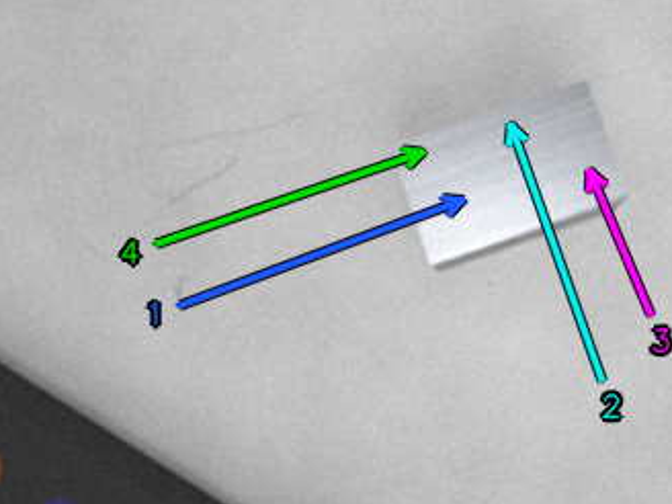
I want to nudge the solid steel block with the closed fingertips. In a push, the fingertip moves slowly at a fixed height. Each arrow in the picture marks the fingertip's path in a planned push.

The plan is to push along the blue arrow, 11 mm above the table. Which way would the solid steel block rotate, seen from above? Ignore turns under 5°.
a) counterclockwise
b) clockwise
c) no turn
c
